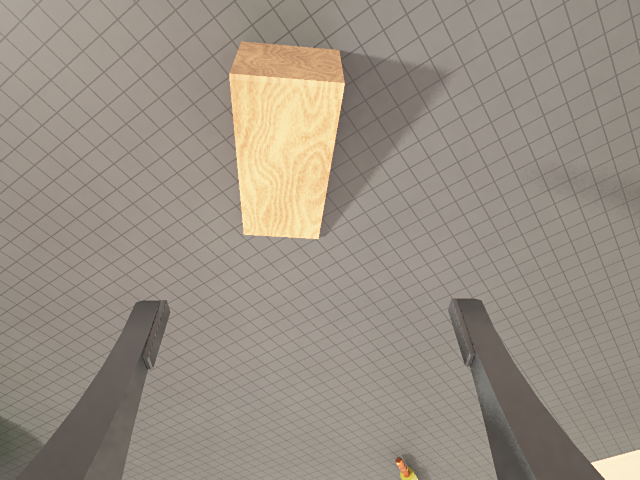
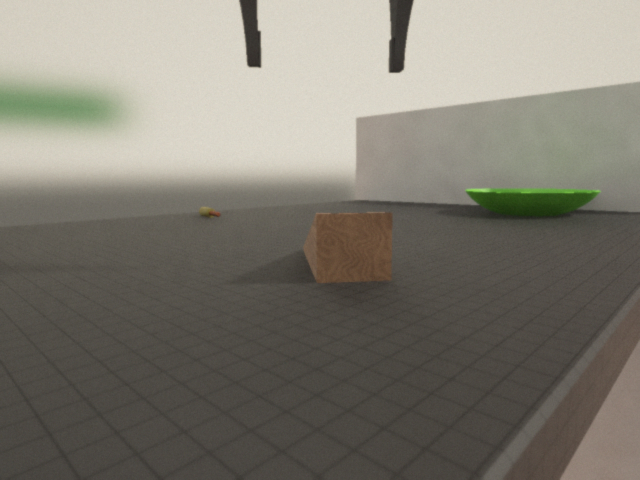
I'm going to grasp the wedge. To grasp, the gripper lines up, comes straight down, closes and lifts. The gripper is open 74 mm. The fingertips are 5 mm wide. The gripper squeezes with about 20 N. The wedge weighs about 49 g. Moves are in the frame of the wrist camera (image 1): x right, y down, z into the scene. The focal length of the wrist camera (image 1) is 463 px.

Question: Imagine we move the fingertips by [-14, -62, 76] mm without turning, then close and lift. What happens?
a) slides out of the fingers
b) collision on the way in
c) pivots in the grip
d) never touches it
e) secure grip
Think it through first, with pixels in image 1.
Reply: Open fingertips: [195, 136] and [367, 136]
Their height above the table: 17 mm
Way in: clear.
The fingers overlap it by 10 mm from their tips.
Width at the pads: 40 mm
Once gripped, the pads press on it head-on.
Weight: about 49 g
Center of mass: [285, 138], 4 mm horizontally from the middle of where it's gripped
The pads can hold that.
Answer: e

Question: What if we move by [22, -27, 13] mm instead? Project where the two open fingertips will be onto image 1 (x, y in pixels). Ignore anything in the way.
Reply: [259, 205] and [511, 205]

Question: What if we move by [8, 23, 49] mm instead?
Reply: [235, 349] and [434, 348]

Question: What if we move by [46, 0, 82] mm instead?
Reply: [335, 279] and [502, 278]

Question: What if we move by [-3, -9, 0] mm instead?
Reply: [157, 272] and [437, 271]
